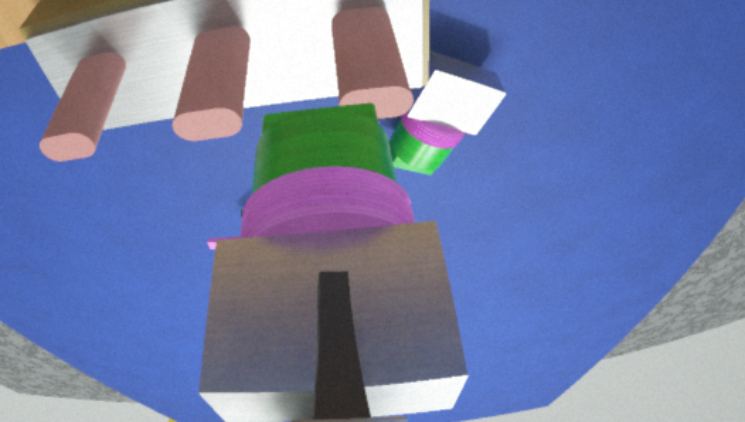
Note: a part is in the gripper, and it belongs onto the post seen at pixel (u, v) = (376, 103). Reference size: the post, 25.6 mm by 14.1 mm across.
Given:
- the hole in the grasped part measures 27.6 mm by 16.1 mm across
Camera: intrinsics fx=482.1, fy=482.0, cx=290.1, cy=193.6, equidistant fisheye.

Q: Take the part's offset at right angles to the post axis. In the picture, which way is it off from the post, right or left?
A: left
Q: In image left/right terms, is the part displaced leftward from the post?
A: Yes
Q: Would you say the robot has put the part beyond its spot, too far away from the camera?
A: No
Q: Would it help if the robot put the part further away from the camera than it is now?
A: Yes
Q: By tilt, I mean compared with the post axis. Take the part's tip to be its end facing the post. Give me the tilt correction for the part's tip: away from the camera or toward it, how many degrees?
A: Toward the camera, 5.0°
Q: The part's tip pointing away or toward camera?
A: away
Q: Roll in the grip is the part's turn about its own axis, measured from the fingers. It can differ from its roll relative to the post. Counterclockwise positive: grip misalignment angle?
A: +8.6°
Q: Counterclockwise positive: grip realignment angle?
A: -8.6°
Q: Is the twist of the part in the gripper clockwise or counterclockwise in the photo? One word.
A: counterclockwise
